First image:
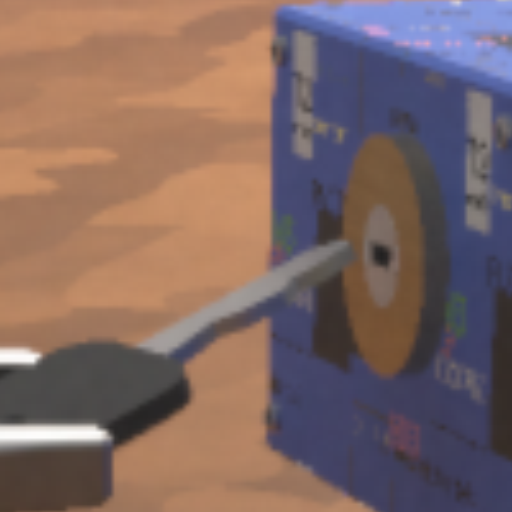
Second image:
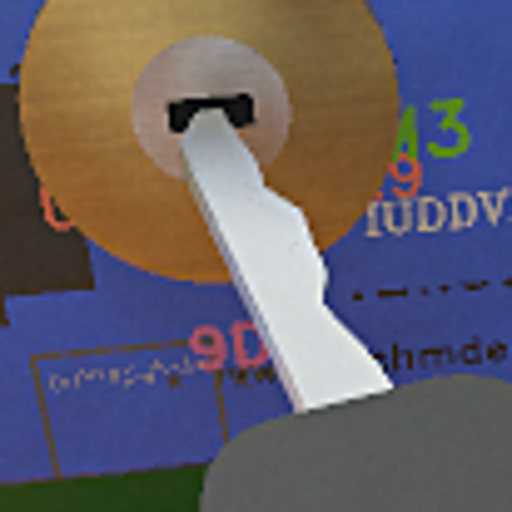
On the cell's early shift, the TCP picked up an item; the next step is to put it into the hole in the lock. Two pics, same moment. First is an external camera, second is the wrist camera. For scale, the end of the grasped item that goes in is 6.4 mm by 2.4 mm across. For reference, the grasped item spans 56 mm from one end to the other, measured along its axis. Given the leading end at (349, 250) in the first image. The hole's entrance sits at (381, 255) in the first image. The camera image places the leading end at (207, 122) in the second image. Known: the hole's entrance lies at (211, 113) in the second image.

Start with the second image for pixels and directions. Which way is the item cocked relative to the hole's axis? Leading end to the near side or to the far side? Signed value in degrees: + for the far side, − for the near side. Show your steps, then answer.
Leading end at (207, 122)
30 mm back along its center line: (348, 405)
If it were straight, that would be at (196, 298)
The difference has a component of 119.5 px to the far side
At about 13.33 px/mm, that's 119.5 / 13.33 = 9.0 mm
Its back end leans asin(9.0 / 30) = 17° that way, so its leading end points to the near side
=> -17
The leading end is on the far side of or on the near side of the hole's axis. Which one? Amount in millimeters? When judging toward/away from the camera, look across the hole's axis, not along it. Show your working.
The second image: leading end at (207, 122), hole at (211, 113)
The first image: leading end at (349, 250), hole at (381, 255)
Let g be the gap along the axis, d the offset away from the second image's camera, and s the offset to the right in the second image
s ≈ -0.2 mm
In the second image it looks 0.7 mm out along the axis: 0.36 g + 0.93 d = 0.7
In the first image it looks 3.7 mm out along the axis: 0.95 g + 0.11 d - 0.3 s = 3.7
Solving: g = 3.9 mm, d = -0.8 mm
=> near side, 0.8 mm
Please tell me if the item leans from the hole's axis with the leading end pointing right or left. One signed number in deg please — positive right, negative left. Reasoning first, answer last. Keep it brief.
Leading end at (207, 122)
30 mm back along its center line: (348, 405)
If it were straight, that would be at (196, 298)
The difference has a component of 163.0 px right
At about 15.2 px/mm, that's 163.0 / 15.2 = 10.7 mm
Its back end leans asin(10.7 / 30) = 21° that way, so its leading end points left
=> -21
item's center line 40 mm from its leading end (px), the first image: (88, 395)
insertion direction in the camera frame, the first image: [1.00, -0.04, 0.06]
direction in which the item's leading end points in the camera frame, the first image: [0.86, -0.44, 0.28]
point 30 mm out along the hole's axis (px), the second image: (200, 282)
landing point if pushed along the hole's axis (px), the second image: (209, 103)
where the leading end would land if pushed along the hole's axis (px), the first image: (381, 249)
